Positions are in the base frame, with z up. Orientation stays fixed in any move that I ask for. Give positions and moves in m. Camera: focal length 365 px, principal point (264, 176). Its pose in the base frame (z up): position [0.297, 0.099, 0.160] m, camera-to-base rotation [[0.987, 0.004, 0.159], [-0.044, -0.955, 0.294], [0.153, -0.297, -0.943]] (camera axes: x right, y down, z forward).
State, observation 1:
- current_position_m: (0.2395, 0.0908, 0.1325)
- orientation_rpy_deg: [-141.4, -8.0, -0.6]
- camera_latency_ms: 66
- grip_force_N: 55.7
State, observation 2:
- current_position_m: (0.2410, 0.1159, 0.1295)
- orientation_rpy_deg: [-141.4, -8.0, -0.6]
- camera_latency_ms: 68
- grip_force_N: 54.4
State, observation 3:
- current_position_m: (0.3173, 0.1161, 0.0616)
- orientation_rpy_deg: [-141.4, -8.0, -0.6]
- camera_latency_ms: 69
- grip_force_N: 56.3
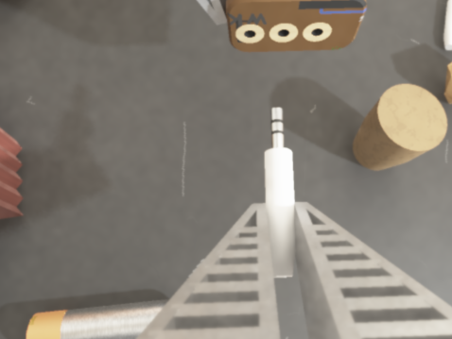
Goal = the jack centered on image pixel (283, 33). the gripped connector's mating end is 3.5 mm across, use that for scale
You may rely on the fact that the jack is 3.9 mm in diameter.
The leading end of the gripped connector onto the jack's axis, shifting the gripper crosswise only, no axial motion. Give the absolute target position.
(0.3211, 0.1161, 0.0611)
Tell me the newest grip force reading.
56.3 N
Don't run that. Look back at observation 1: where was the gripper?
(0.2395, 0.0908, 0.1325)
